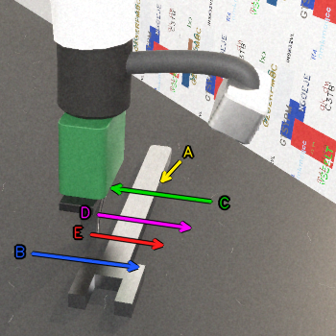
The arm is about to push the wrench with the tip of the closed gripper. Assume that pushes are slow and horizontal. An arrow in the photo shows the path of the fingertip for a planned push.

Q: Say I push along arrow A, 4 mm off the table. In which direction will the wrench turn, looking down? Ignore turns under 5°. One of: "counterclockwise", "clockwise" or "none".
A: none
